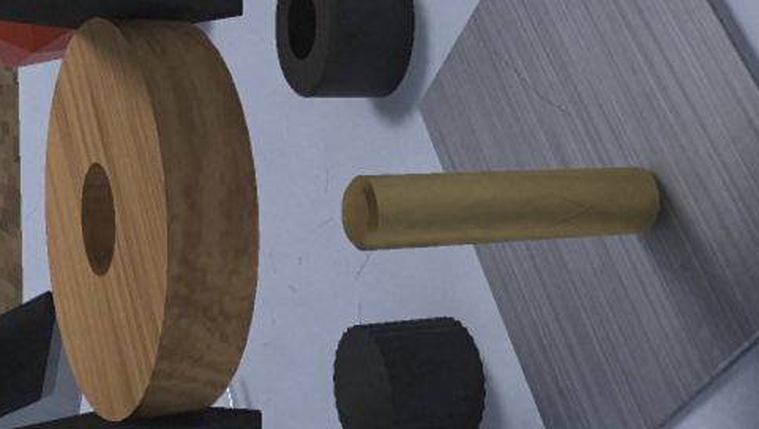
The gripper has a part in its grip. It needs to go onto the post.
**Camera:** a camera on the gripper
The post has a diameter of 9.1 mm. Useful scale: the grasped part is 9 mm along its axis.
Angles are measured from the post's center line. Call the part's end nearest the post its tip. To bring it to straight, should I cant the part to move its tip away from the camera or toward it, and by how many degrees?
Tip toward the camera, 2.4°
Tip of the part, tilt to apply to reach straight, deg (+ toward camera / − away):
2.4°
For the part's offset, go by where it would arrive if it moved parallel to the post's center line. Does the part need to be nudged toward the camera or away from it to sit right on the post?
Away from it
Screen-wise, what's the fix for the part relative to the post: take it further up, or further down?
Take it further down on the screen.
